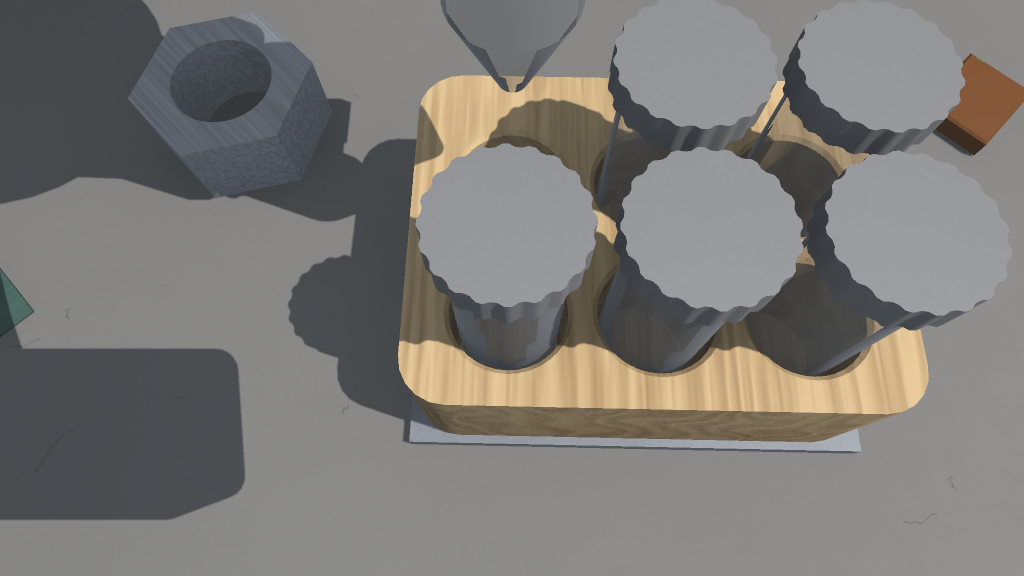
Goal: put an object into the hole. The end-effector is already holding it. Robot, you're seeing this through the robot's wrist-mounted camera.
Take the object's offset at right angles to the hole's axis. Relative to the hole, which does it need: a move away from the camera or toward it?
toward
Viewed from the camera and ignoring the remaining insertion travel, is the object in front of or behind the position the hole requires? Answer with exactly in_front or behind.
behind
